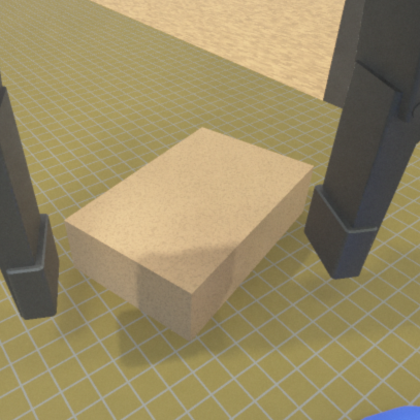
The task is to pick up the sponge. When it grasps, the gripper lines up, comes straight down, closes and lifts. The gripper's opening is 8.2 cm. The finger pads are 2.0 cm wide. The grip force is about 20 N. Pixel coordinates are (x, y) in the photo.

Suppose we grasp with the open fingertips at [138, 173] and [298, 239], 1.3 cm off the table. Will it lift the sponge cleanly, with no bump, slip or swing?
Yes.
